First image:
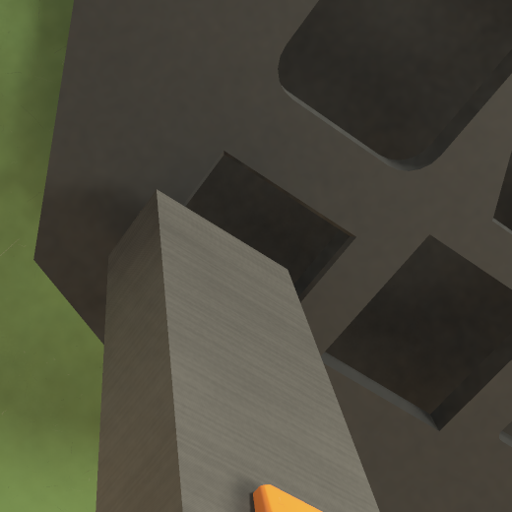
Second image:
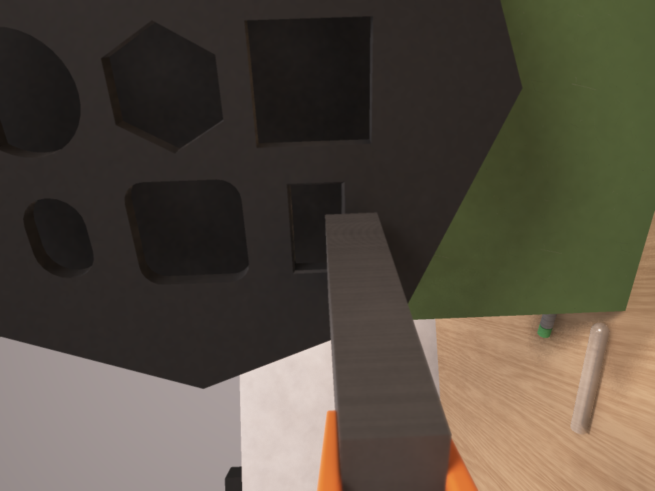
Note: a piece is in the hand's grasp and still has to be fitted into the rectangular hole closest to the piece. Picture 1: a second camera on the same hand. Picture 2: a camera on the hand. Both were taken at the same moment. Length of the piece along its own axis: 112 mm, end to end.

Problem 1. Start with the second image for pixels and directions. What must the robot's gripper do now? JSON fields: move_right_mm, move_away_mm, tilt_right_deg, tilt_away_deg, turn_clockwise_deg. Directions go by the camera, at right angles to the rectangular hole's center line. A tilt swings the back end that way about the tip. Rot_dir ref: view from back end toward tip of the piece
{"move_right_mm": -13.1, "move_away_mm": -11.2, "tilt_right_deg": 0, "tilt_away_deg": 0, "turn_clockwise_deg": 0}
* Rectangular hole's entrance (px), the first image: (263, 231)
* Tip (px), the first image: (198, 262)
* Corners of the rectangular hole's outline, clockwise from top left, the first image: (224, 155), (350, 238), (298, 299), (173, 223)
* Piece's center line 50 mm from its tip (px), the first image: (219, 384)
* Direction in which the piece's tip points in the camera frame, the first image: [-0.03, -0.44, 0.90]
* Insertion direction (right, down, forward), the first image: [-0.03, -0.44, 0.90]
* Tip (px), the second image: (351, 256)
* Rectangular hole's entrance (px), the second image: (317, 229)
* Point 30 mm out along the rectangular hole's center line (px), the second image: (318, 263)
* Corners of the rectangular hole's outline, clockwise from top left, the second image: (289, 186), (342, 184), (343, 269), (295, 271)
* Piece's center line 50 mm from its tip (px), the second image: (363, 326)
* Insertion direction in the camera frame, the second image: [-0.03, -0.43, 0.90]
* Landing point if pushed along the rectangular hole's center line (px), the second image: (350, 250)
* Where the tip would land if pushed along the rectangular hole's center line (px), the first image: (197, 252)
